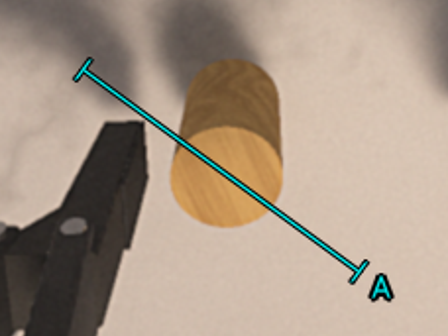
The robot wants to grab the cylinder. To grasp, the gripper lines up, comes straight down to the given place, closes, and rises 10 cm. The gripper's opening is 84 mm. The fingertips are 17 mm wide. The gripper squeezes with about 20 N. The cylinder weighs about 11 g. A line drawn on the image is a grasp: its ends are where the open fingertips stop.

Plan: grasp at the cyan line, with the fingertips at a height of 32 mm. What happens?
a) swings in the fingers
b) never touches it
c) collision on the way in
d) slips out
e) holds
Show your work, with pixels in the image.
Open fingertips: [83, 69] and [359, 271]
Way in: clear.
The fingers overlap it by 3 mm from their tips.
Width at the pads: 25 mm
Once gripped, the pads press on it head-on.
Weight: about 11 g
Center of mass: [230, 136], 1 mm horizontally from the middle of where it's gripped
The pads can hold that.
Answer: e
